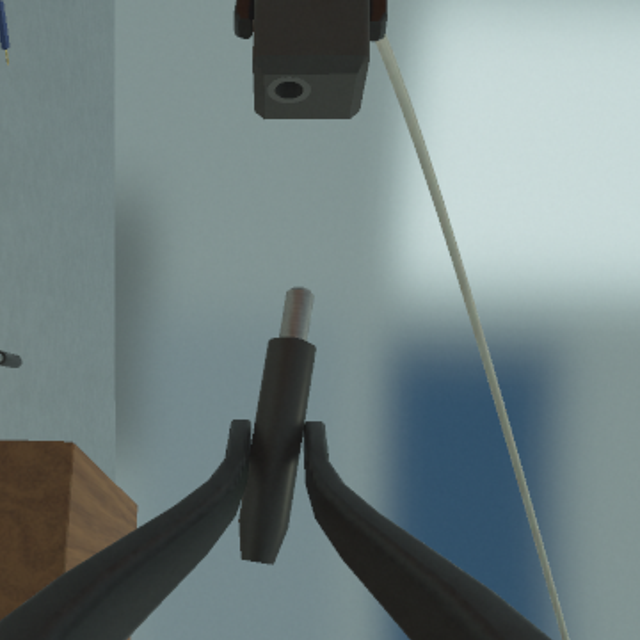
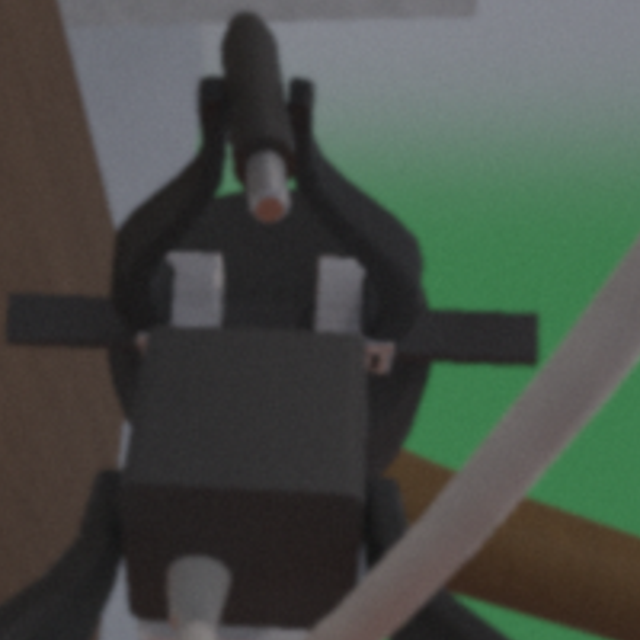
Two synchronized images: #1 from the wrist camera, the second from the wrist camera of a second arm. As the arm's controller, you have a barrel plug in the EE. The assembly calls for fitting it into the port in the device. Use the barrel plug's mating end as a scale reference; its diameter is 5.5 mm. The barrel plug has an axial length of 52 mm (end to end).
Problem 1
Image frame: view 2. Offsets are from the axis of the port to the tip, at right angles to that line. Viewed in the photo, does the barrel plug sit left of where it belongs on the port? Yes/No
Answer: No

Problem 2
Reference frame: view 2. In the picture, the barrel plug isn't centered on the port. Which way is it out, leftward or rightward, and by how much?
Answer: Rightward, 3.6 mm

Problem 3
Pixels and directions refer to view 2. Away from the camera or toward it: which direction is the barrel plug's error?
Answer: Away from the camera.

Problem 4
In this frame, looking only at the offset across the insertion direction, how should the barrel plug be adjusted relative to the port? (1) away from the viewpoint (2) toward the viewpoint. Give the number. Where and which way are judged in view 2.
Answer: 2

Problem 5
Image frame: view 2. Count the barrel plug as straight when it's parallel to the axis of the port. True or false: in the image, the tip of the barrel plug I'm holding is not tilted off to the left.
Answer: True

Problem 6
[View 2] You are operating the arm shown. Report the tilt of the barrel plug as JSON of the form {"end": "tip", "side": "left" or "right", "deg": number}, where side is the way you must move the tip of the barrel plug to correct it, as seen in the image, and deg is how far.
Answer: {"end": "tip", "side": "left", "deg": 7.5}
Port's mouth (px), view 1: [289, 90]
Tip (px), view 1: [300, 290]
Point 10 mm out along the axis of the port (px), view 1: [287, 135]
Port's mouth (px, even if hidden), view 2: [219, 403]
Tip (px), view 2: [270, 208]
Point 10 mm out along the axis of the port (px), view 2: [226, 347]
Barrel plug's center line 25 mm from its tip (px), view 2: [257, 114]
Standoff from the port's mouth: 44.7 mm
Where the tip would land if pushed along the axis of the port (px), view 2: [248, 430]
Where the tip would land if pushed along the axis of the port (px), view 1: [305, 78]
